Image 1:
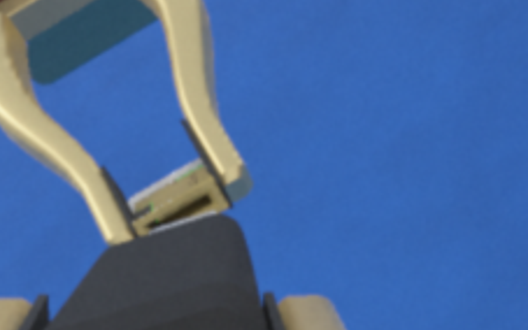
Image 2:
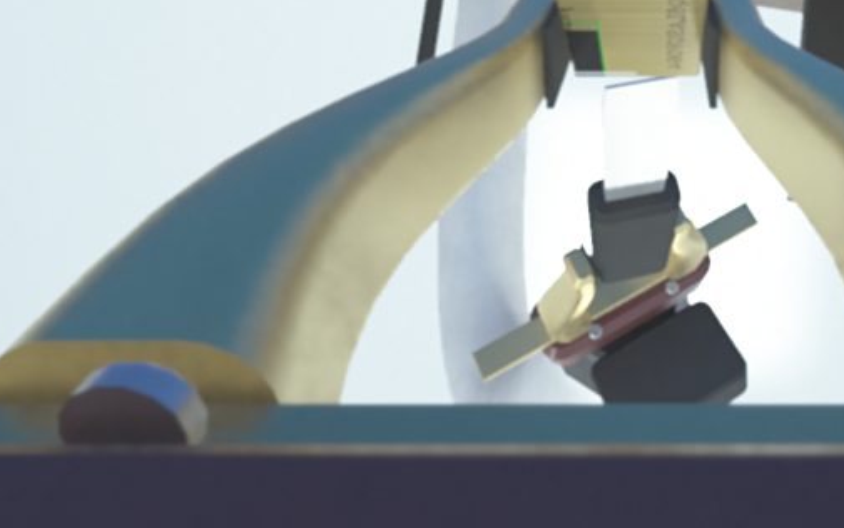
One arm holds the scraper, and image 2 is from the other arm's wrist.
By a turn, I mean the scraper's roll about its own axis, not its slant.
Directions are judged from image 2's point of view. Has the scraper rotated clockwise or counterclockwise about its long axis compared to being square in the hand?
Clockwise
